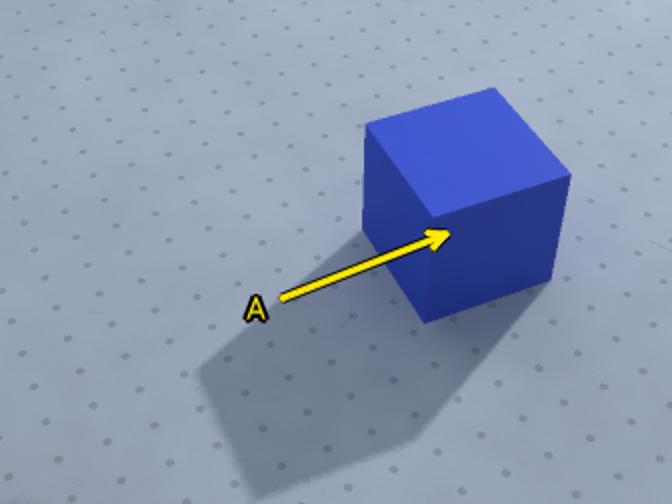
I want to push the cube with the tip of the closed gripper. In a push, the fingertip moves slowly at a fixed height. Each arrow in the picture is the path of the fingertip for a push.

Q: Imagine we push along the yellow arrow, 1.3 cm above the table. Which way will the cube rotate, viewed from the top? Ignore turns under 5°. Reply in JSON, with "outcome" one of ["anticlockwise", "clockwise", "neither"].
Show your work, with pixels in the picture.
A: The push goes from (282, 298) to (445, 234).
In the picture, it goes mostly right.
The center of mass is at (459, 203). Projected to the push's height, it's at (457, 229).
The push's line passes through the center of mass.
Pushing right, through the center of mass, slides it with almost no turn.
Answer: {"outcome": "neither"}
